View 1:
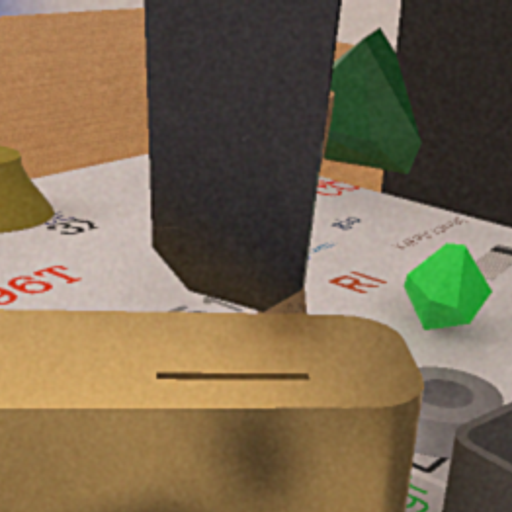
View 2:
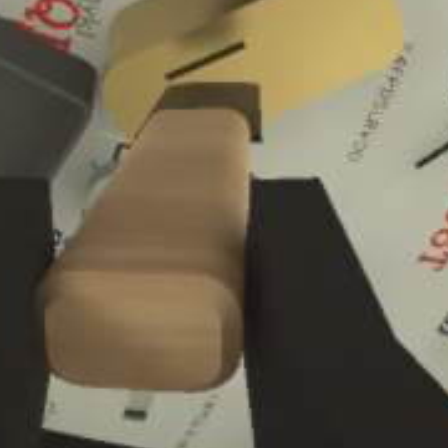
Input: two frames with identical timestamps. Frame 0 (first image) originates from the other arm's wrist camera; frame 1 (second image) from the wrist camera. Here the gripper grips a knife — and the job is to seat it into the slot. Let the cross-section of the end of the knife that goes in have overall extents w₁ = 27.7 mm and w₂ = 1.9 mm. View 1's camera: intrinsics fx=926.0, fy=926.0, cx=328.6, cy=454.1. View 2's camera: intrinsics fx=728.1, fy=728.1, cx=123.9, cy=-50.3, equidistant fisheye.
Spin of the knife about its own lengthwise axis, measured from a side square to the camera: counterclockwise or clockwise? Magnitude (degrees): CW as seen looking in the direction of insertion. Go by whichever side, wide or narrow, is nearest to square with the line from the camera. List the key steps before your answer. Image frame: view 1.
Across its tip, its midline runs from (189, 289) to (264, 311)
Square to the camera, that would run from (186, 297) to (266, 302)
So it's rolled about 18° clockwise
So: 18° clockwise
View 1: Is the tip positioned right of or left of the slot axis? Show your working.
Tip at (226, 300), slot at (233, 376)
Gap along the axis ≈ 14.6 mm
Pushed straight in, it lands at (225, 372)
Its miss has a component of 8.6 px left
Scale that way ≈ 5.32 px/mm
Offset = 8.6 / 5.32 = 1.6 mm
So: Left
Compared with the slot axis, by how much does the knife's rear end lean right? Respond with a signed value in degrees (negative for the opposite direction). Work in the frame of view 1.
1
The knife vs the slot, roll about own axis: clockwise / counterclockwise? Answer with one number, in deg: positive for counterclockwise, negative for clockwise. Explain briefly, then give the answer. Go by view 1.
Across its tip, its midline runs from (189, 289) to (264, 311)
Matched to the slot, that would run from (186, 299) to (266, 301)
So it's rolled about 22° clockwise
So: -22
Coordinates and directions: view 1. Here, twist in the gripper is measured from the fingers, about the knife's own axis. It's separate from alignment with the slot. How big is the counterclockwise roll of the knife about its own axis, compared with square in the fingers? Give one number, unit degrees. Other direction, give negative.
2
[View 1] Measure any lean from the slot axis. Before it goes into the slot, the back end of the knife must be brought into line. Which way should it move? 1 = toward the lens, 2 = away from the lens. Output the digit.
2
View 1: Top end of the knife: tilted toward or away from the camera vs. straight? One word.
toward
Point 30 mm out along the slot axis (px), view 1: (237, 220)
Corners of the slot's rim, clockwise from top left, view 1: (156, 372), (308, 373), (309, 380), (156, 379)
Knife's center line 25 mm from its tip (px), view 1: (232, 181)
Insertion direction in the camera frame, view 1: [-0.08, 0.85, 0.52]
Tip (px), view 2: (214, 83)
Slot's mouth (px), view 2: (205, 61)
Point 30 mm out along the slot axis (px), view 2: (212, 104)
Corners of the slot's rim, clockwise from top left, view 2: (164, 74), (243, 40), (246, 47), (167, 81)
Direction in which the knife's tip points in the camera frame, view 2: [0.17, 0.01, 0.98]
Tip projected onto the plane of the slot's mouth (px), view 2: (211, 63)
